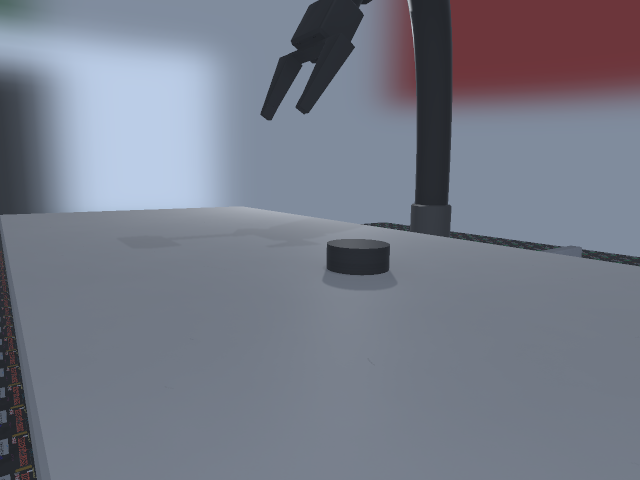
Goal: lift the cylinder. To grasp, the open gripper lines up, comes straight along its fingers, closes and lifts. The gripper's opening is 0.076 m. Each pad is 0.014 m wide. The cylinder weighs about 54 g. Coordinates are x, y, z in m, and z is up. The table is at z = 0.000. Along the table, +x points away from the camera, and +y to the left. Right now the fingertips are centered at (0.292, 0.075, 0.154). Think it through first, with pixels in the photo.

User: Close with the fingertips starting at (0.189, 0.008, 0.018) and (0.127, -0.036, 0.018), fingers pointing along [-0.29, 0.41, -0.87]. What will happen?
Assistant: Open fingertips: (341, 242) and (394, 254)
Their height above the table: 0.018 m
Way in: clear.
The fingers overlap it by 0.010 m from their tips.
Width at the pads: 0.056 m
Once gripped, the pads press on it about 5° from head-on.
Weight: about 54 g
Center of mass: (357, 255)
The pads can hold that.
Answer: It's held firmly, and lifts cleanly.
